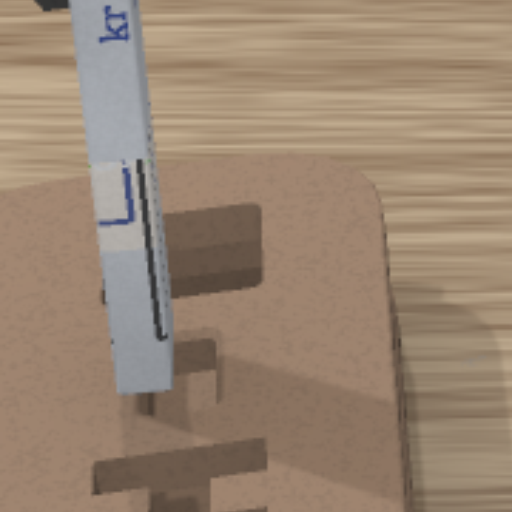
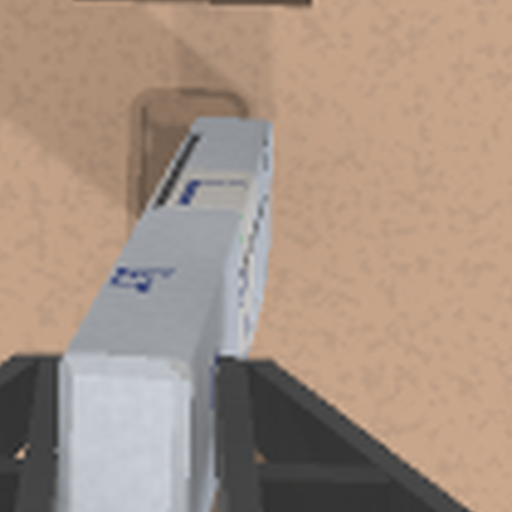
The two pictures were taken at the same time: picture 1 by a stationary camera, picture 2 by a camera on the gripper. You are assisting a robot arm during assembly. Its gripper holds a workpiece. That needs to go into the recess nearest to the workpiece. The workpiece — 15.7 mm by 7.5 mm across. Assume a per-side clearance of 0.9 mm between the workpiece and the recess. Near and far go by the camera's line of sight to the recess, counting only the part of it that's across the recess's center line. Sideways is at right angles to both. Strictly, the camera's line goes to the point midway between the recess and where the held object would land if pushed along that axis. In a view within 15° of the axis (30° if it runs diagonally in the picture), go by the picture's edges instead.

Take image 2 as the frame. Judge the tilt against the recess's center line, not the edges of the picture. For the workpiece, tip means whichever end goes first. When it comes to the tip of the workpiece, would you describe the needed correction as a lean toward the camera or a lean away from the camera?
Toward
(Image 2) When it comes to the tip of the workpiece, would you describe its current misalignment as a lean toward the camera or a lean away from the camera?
Away
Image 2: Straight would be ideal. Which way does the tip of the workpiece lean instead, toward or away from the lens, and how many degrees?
Away from the lens, 5°
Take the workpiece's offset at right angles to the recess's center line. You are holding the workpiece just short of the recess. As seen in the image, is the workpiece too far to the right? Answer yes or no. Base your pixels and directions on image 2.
Yes
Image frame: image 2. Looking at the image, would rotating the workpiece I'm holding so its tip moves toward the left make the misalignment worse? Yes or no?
No
